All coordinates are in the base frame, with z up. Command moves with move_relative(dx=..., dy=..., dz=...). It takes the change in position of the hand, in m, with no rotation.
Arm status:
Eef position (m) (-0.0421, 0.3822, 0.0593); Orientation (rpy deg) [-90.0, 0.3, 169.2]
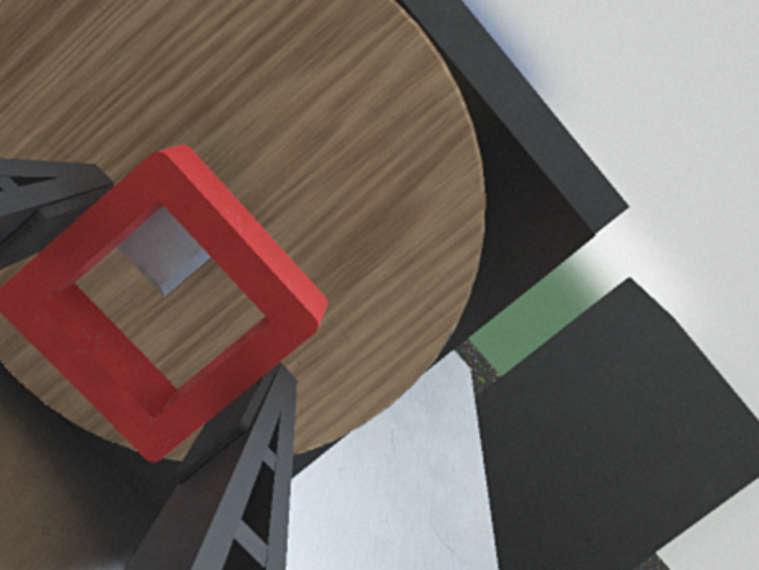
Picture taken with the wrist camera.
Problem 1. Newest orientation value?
[-90.0, 0.3, 169.2]
